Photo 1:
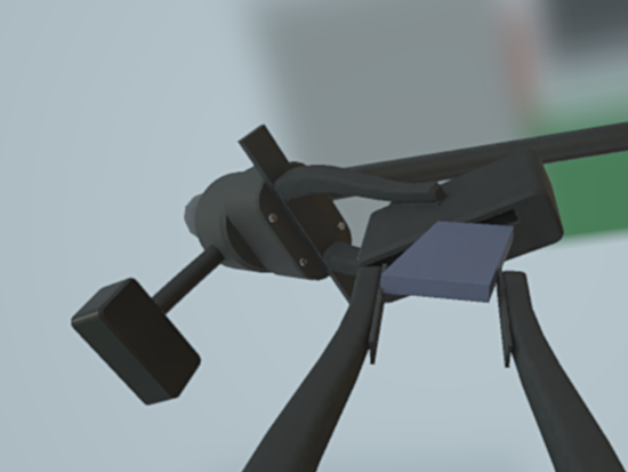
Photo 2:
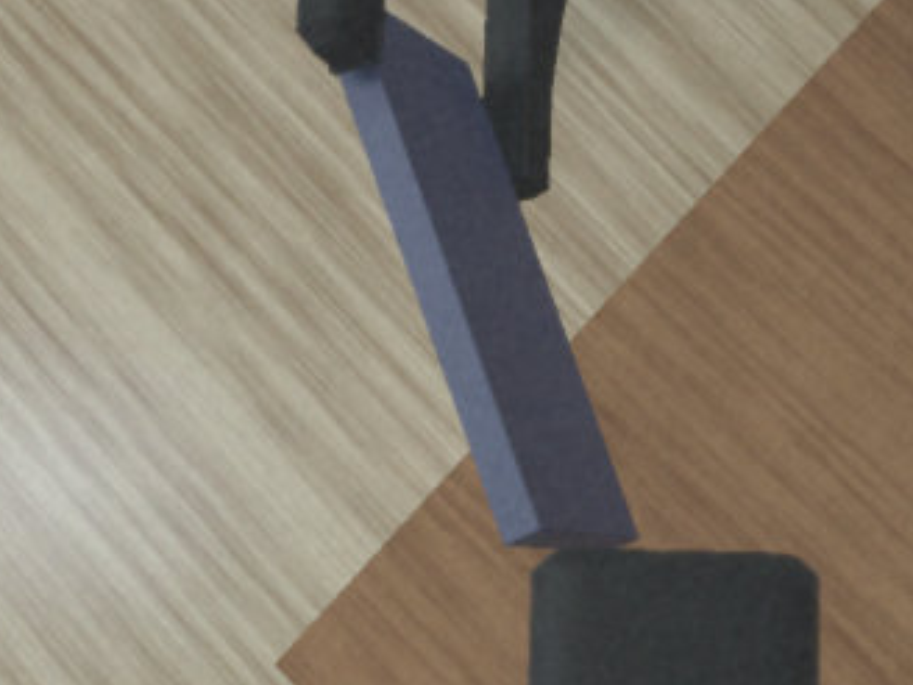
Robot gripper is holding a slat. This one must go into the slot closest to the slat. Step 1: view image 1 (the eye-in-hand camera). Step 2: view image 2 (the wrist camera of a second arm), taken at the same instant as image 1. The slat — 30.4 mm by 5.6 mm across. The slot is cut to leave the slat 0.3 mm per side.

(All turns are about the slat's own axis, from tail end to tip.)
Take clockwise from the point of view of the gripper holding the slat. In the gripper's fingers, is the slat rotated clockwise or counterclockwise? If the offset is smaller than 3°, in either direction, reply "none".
none
